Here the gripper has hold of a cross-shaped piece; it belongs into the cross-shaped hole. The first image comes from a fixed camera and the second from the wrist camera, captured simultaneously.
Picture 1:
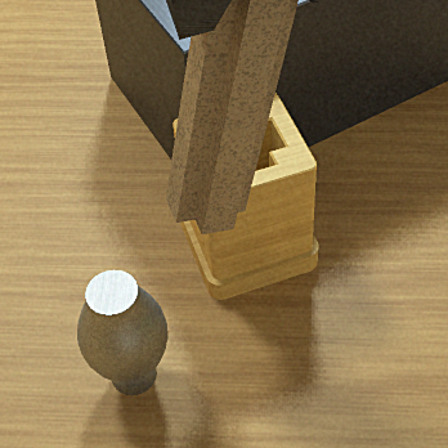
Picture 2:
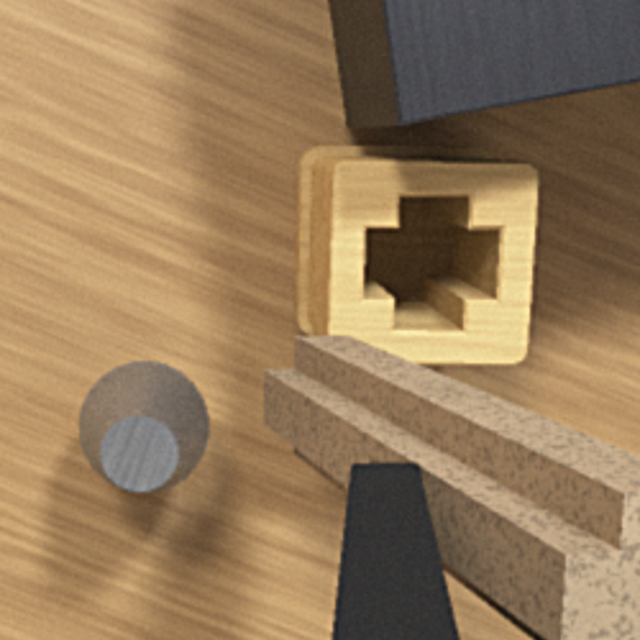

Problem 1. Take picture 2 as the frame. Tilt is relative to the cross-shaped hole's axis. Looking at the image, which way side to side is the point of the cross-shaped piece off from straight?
Left
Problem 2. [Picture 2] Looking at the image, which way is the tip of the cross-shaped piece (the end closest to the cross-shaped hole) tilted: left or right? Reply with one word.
left
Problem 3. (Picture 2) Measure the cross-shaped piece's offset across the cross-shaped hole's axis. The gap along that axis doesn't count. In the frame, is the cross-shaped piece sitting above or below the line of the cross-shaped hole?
Below
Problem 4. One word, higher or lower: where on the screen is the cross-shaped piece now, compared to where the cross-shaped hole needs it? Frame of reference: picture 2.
lower
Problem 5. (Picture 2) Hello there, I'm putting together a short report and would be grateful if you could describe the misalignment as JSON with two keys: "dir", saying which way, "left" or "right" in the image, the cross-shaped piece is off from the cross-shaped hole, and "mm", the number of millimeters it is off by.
{"dir": "left", "mm": 19.1}
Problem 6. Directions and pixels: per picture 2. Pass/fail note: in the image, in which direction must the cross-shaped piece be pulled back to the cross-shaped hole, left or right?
Right
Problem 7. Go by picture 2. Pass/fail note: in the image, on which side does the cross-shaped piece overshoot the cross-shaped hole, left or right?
Left
